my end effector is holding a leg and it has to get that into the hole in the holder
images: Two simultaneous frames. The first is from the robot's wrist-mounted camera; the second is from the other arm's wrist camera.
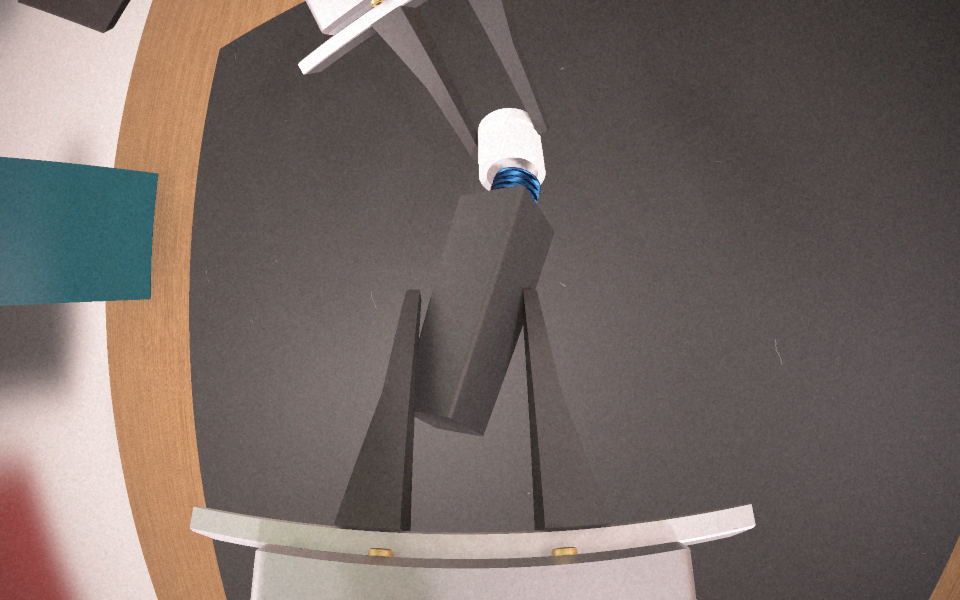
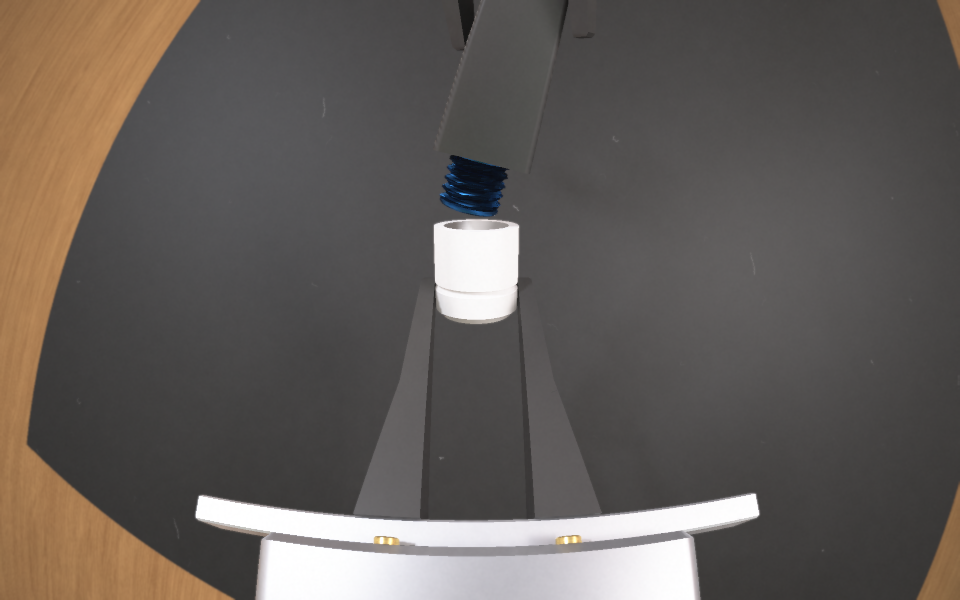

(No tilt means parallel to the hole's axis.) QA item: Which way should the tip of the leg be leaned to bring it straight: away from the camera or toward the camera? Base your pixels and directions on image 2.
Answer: The tip should be leaned 8.6° toward the camera.

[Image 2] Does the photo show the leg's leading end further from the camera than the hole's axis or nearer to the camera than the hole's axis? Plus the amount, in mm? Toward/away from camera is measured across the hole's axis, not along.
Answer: 0.7 mm nearer

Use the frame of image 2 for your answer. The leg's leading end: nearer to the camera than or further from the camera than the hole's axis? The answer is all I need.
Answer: Nearer

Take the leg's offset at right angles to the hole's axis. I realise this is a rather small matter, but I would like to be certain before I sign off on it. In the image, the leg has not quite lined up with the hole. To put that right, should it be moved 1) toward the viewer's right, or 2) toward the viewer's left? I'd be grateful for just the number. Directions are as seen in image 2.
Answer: 1

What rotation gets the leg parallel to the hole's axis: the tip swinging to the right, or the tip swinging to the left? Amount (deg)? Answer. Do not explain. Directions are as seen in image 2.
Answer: 14.4° right

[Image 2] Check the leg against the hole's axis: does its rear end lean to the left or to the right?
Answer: Right
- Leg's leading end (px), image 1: (517, 182)
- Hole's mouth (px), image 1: (512, 175)
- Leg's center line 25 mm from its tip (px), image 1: (498, 244)
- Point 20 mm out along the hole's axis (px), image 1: (515, 222)
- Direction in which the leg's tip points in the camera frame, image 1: [0.27, -0.86, 0.43]
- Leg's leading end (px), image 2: (468, 206)
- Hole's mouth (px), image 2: (476, 225)
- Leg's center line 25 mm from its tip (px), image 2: (493, 112)
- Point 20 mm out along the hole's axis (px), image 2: (476, 148)
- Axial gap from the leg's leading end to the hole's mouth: 4.9 mm
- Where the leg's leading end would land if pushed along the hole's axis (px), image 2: (468, 225)
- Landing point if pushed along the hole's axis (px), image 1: (516, 171)

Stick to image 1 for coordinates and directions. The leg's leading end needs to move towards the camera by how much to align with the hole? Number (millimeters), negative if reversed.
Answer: -1.5

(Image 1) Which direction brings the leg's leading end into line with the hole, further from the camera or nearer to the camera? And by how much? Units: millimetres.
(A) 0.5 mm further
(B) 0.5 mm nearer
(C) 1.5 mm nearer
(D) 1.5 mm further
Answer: D
